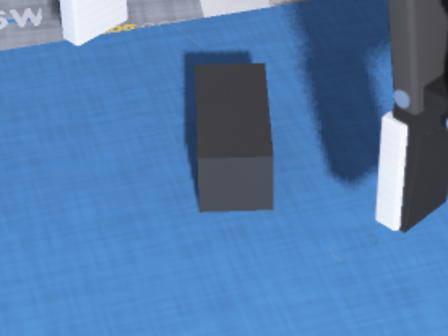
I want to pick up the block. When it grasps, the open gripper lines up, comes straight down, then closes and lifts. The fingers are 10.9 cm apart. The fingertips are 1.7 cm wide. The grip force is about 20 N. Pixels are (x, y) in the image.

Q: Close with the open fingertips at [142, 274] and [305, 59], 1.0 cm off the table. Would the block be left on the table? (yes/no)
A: no
